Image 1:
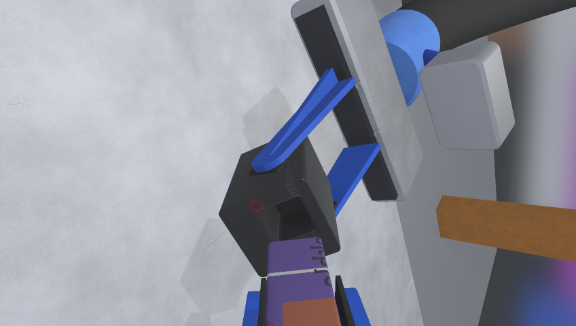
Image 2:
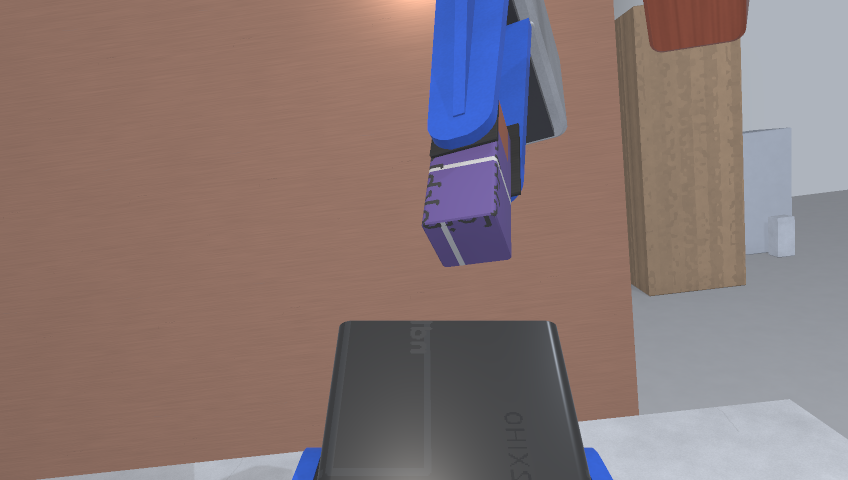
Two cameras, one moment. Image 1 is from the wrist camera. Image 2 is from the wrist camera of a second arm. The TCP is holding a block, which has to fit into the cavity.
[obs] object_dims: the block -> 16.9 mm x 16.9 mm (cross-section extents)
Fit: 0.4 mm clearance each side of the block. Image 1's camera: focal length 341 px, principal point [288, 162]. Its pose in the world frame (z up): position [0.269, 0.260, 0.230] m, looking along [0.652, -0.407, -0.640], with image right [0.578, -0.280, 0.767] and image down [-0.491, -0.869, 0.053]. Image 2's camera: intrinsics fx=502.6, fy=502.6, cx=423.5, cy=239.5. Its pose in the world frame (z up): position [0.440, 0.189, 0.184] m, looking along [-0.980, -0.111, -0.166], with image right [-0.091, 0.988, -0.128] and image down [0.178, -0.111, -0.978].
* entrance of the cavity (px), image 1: [288, 222]
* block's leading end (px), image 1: [297, 261]
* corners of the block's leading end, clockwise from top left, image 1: [268, 241], [320, 236], [324, 280], [274, 286]
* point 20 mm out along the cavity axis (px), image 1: [287, 255]
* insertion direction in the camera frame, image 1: [0.03, -0.43, 0.90]
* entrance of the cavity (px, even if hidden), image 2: [461, 363]
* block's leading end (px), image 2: [467, 242]
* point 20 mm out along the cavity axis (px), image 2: [457, 284]
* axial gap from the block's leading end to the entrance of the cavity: 28 mm
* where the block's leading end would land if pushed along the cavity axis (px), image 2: [476, 349]
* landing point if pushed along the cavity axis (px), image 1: [297, 213]
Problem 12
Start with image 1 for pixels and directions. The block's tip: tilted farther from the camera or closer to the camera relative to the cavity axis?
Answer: farther
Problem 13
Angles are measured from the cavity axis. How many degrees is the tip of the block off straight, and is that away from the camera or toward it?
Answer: 8°, away from the camera
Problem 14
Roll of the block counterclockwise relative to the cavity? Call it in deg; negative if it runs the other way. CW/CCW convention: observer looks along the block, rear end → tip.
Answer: -19
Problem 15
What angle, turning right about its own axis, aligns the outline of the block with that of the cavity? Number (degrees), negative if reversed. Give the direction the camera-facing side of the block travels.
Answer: -19
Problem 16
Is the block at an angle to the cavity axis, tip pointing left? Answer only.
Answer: yes
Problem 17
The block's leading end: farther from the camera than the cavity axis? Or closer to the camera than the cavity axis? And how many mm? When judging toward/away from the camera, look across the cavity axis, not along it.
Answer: closer, 4 mm
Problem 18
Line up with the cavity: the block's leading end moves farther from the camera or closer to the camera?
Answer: farther
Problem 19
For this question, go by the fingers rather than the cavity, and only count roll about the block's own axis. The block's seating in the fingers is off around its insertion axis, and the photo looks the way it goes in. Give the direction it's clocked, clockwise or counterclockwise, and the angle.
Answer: counterclockwise, 5°
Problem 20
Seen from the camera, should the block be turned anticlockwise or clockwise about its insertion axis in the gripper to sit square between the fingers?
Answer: Clockwise
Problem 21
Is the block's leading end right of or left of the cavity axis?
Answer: right
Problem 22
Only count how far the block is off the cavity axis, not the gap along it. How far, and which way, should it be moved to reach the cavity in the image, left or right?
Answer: 3 mm left
